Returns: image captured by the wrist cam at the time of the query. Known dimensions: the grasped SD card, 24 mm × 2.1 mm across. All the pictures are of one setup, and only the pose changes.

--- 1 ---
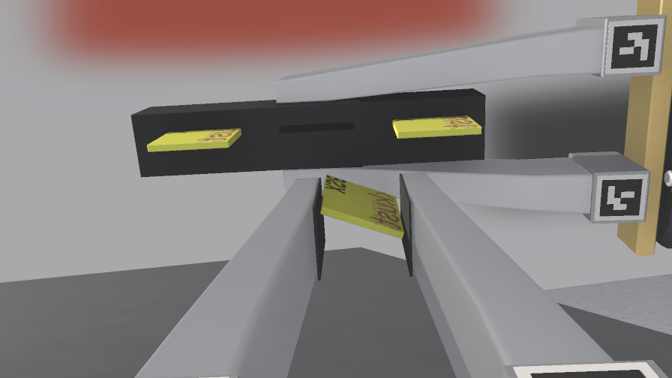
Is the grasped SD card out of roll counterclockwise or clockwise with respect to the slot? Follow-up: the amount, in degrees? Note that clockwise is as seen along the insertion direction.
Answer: 21° clockwise
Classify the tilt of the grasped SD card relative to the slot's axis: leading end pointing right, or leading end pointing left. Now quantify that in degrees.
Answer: 0°
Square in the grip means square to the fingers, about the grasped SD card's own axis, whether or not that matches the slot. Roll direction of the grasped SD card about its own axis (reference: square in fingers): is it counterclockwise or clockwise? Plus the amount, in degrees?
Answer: 21° clockwise
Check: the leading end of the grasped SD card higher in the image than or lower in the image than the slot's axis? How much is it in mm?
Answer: 19.9 mm lower
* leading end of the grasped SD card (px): [360, 188]
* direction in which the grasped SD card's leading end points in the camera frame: [0.02, -0.30, 0.95]

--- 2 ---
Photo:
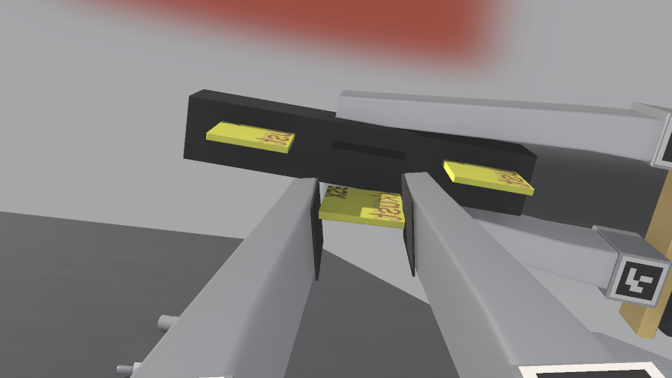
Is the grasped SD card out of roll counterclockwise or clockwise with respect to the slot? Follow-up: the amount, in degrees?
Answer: 4° counterclockwise
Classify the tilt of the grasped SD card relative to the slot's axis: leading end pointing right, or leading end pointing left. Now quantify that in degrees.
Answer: 2° right
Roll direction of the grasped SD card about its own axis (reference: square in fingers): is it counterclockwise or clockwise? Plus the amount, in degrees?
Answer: 9° clockwise
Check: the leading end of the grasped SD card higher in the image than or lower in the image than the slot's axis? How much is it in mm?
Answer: 14.2 mm lower
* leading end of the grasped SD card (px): [363, 192]
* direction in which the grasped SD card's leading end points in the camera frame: [0.07, -0.23, 0.97]
